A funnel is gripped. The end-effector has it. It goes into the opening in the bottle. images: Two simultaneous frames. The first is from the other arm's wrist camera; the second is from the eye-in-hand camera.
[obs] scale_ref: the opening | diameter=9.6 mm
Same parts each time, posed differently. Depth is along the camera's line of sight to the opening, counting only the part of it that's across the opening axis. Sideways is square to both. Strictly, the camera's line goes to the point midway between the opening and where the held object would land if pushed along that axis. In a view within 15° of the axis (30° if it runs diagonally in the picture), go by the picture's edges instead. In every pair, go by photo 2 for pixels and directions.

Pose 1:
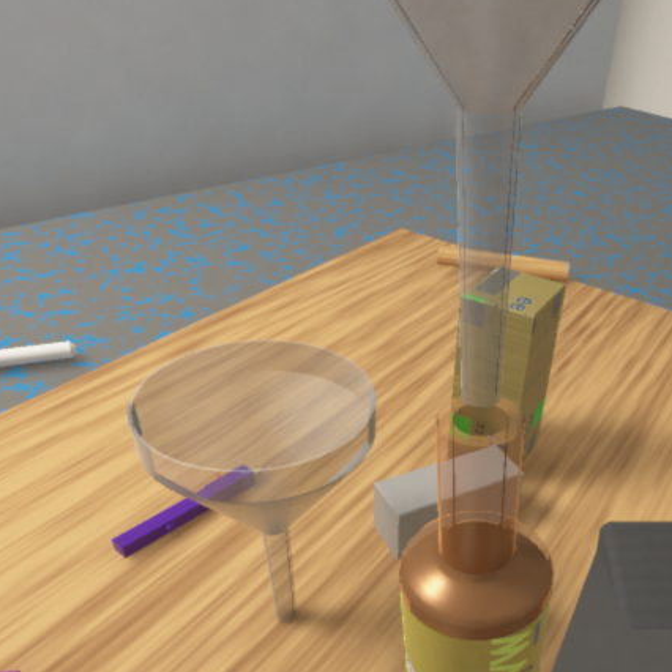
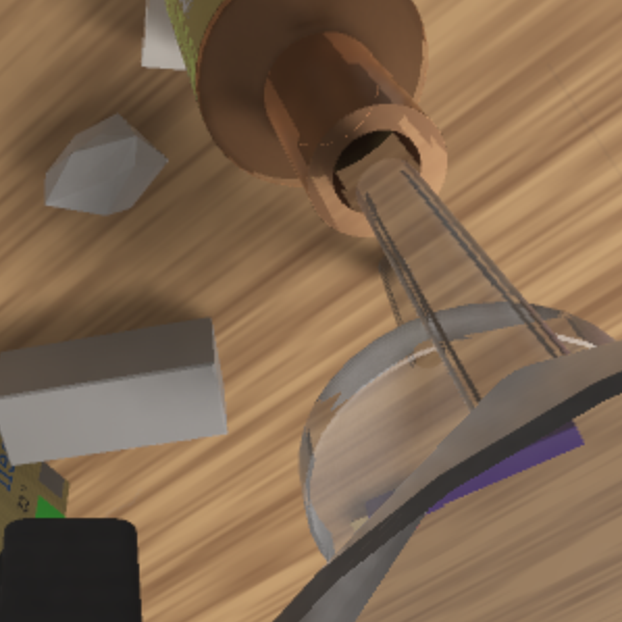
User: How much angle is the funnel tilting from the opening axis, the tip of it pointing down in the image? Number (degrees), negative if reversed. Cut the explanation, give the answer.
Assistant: 0
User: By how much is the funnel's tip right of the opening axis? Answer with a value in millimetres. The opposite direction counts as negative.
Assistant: 0.0
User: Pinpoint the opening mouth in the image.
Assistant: (376, 172)

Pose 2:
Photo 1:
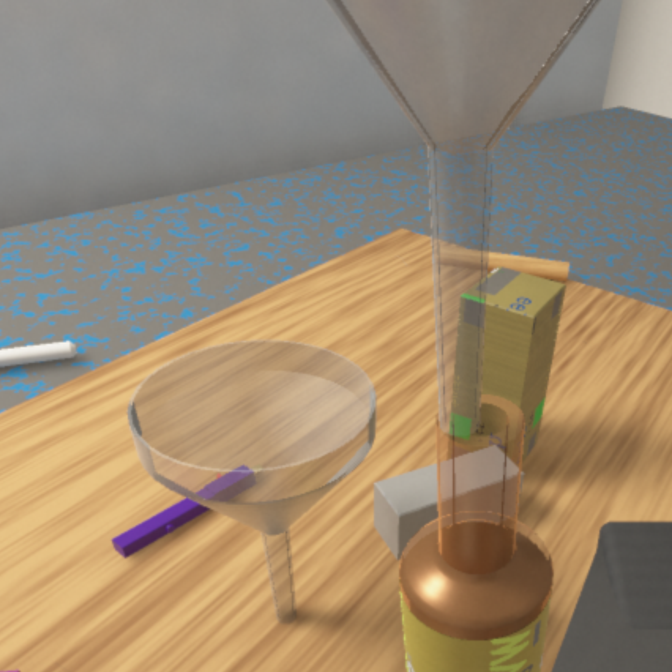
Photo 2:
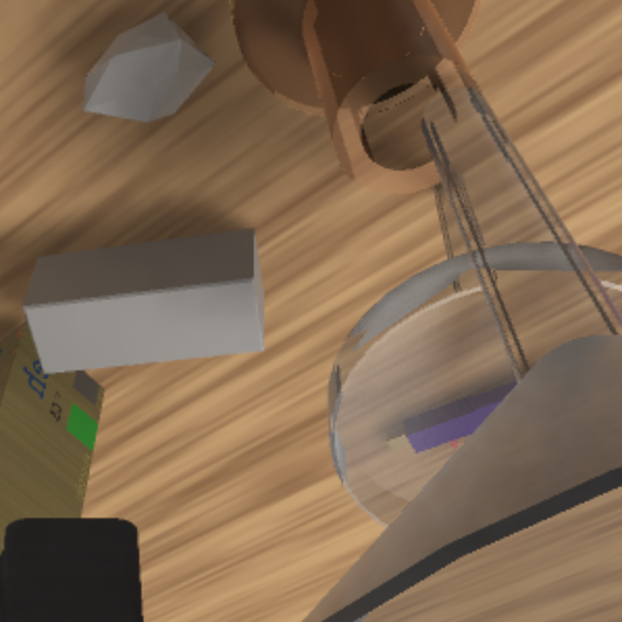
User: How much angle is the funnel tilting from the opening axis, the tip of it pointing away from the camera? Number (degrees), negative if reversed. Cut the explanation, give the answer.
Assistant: 0
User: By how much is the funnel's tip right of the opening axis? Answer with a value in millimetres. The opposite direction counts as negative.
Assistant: 4.4
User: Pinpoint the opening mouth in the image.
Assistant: (408, 127)

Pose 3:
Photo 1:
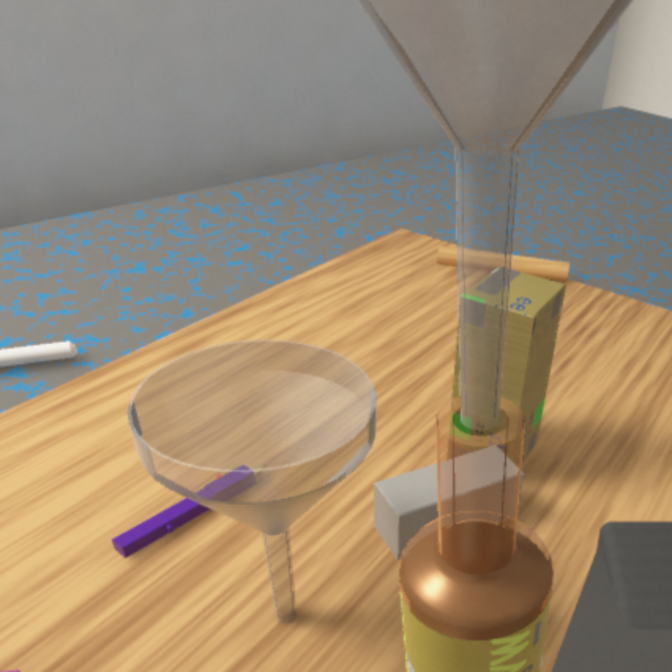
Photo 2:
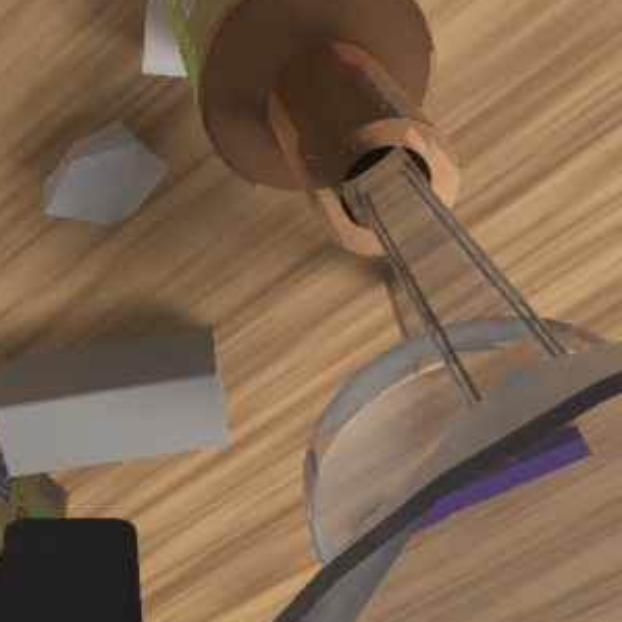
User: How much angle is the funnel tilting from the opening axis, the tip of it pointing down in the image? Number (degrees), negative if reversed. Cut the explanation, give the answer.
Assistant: 0
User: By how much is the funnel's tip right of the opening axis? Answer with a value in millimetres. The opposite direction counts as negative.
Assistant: 0.1
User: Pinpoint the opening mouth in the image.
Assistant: (385, 189)

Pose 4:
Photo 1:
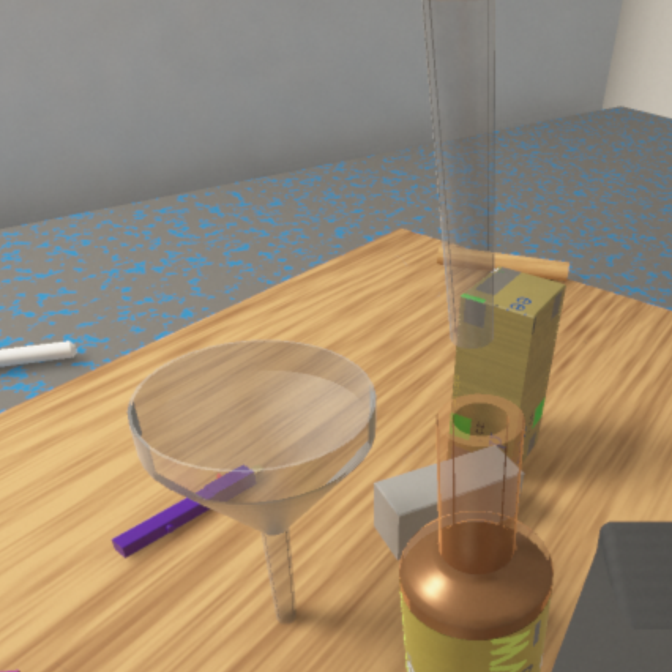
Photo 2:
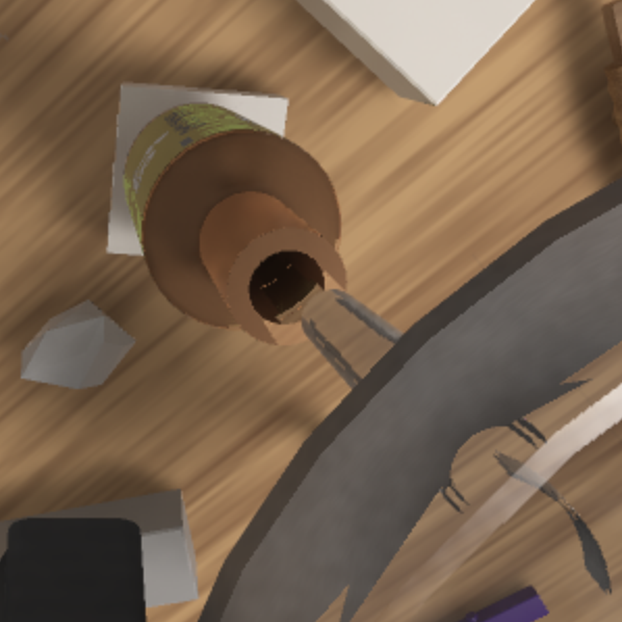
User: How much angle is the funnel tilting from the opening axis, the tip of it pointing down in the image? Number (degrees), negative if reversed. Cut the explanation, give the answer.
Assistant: 0
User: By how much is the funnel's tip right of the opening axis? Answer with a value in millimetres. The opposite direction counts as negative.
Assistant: 1.8
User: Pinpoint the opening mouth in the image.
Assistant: (286, 287)

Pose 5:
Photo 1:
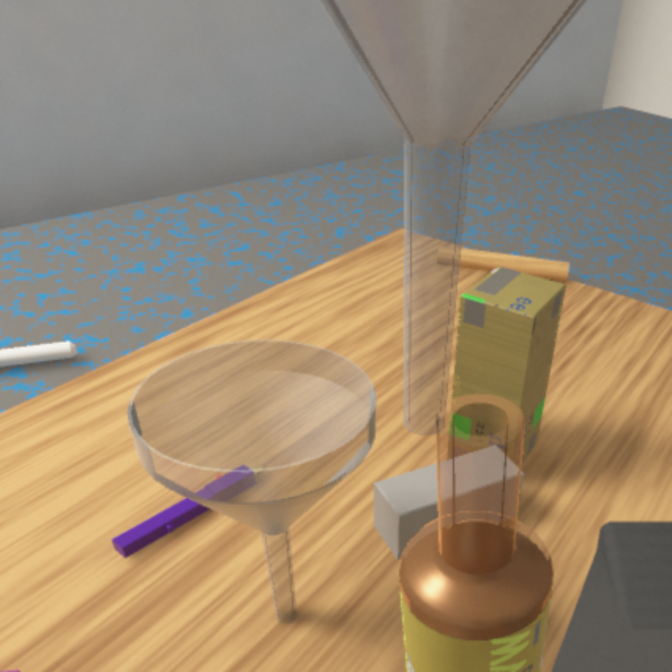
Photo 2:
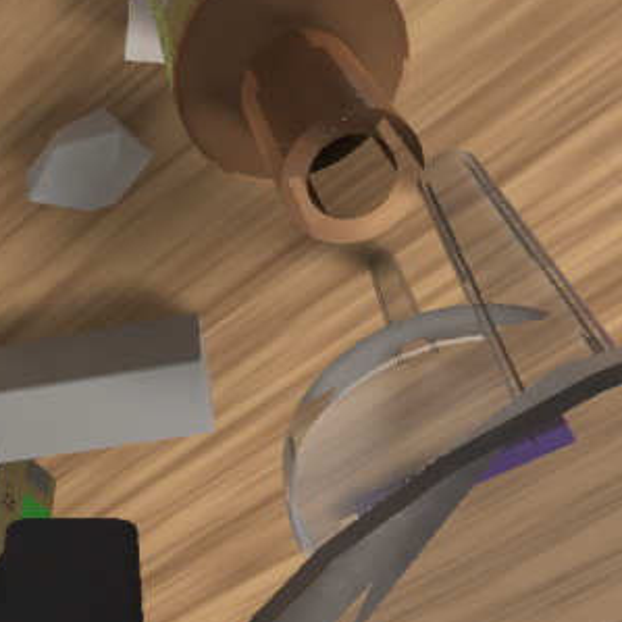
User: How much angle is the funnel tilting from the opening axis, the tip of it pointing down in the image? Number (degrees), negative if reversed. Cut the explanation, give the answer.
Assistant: 0
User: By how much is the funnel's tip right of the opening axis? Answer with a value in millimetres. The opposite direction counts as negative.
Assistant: 9.9
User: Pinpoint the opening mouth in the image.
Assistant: (351, 177)
